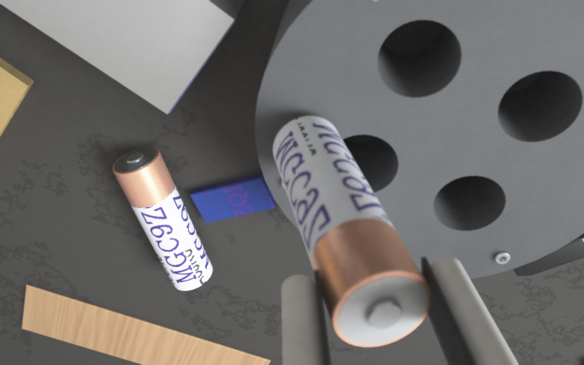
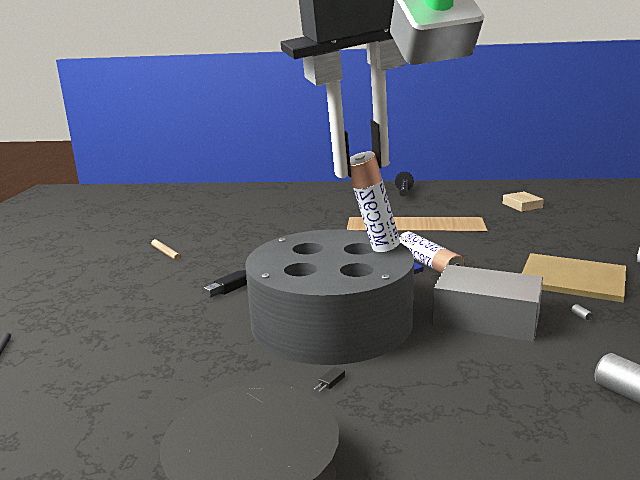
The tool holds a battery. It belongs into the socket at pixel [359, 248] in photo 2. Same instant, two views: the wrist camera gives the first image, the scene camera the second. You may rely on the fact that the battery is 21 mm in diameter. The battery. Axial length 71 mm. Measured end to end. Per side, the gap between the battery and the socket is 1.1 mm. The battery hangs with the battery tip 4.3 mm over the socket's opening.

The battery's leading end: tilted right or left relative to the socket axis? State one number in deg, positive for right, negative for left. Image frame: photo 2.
15
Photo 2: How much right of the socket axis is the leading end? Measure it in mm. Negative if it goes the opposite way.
20
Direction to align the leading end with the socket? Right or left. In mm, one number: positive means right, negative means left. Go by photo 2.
-20
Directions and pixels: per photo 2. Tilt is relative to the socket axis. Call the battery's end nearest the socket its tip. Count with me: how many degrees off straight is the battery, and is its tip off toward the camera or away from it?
8 degrees, away from the camera.
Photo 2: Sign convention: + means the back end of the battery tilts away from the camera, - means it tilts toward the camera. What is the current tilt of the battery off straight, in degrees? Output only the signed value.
-8
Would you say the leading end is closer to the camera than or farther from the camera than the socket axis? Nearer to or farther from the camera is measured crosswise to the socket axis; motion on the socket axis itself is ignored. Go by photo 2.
Closer
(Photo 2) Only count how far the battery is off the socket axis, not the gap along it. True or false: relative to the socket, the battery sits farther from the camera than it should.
False
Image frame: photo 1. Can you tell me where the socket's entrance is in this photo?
(361, 165)
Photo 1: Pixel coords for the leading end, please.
(306, 146)
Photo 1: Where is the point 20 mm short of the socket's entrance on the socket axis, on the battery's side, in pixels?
(363, 203)
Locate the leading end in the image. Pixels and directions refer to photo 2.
(386, 244)
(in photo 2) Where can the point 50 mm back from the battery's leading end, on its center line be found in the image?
(367, 184)
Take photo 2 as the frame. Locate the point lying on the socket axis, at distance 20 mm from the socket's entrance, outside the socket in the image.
(359, 223)
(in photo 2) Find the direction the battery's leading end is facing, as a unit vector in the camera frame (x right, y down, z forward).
[0.30, 0.84, 0.44]
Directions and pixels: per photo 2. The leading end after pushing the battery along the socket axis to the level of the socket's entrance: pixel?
(386, 250)
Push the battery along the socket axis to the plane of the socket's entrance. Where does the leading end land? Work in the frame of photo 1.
(307, 139)
